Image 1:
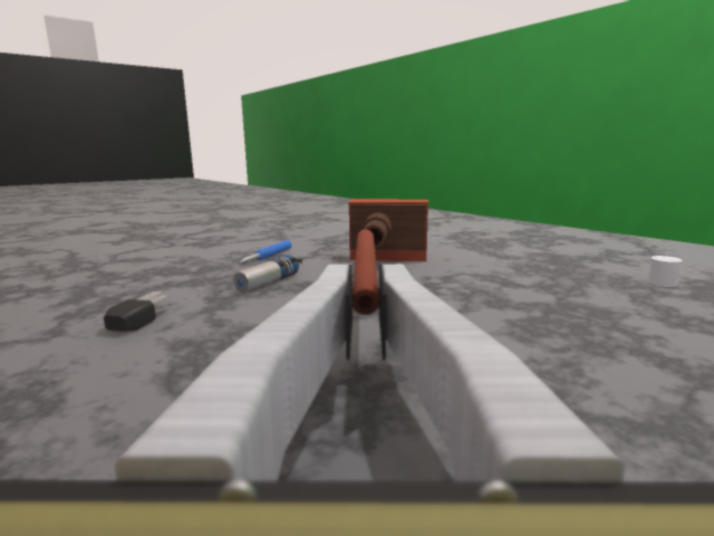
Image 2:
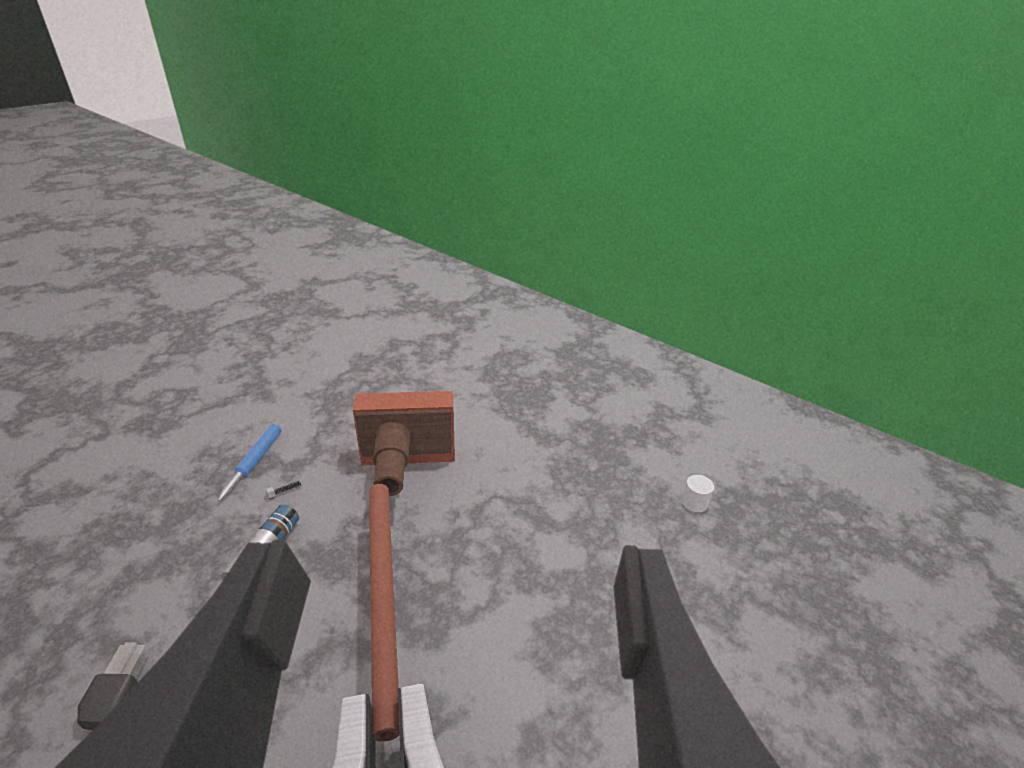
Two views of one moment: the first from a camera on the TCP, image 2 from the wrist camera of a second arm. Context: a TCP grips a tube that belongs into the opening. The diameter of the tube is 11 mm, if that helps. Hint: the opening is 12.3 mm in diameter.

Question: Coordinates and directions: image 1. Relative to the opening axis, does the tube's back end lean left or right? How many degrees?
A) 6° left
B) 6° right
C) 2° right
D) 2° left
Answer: B
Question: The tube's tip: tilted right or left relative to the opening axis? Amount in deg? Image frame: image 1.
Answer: left, 6°
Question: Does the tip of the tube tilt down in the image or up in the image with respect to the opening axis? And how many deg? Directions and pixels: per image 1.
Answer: 0°
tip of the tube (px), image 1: (365, 237)
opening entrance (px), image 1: (373, 237)
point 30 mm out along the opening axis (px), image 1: (369, 246)
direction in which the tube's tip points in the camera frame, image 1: [0.02, -0.26, 0.97]
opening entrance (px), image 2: (388, 486)
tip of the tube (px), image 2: (378, 490)
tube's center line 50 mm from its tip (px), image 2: (381, 563)
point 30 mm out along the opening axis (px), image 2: (384, 527)
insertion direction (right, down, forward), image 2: [-0.10, -0.59, 0.80]
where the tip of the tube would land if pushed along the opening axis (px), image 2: (379, 486)
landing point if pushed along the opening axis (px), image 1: (365, 236)
